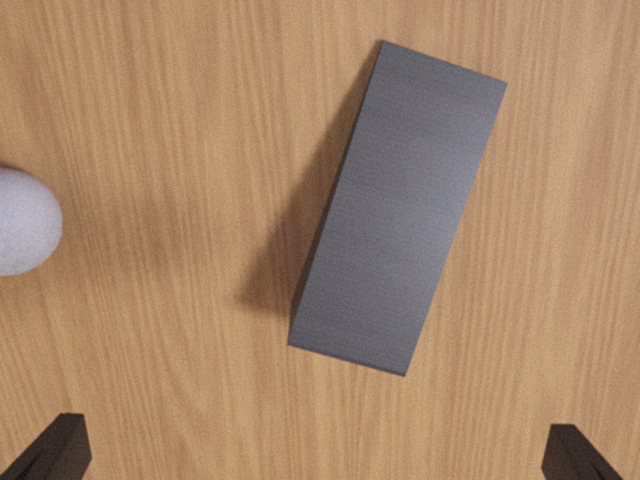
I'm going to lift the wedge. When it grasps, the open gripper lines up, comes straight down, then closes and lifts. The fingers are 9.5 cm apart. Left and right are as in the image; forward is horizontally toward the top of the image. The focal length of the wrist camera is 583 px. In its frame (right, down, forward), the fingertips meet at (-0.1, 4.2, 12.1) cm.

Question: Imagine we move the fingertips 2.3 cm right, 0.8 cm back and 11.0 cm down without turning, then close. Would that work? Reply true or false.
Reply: true
